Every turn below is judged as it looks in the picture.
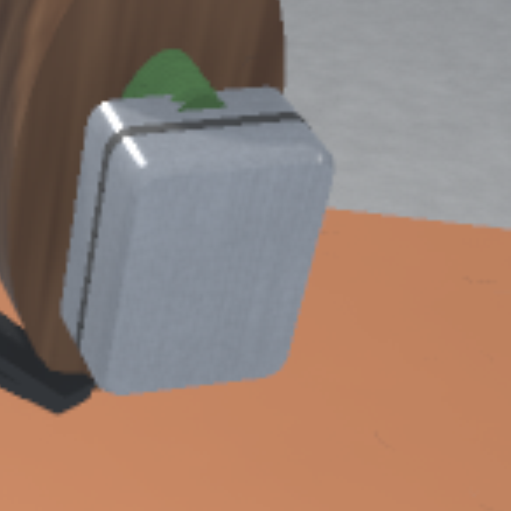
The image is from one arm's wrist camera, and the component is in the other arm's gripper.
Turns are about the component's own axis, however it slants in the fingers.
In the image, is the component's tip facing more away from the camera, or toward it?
Toward

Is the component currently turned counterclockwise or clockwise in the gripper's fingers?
Counterclockwise
